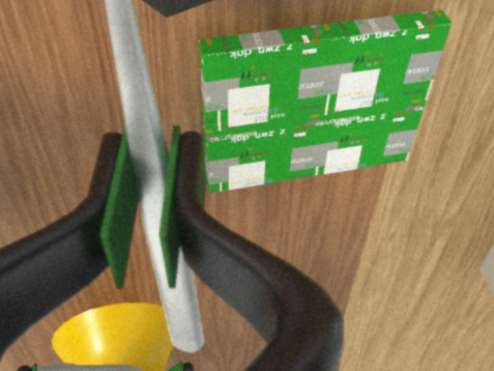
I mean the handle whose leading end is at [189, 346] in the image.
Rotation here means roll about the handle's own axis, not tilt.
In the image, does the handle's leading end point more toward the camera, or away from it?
Away

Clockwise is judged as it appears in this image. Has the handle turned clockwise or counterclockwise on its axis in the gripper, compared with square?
Clockwise

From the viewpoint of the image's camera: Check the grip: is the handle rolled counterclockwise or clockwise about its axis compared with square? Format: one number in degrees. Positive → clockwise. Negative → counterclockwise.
+9

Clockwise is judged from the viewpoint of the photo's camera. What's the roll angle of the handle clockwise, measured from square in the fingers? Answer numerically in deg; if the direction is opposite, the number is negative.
+9
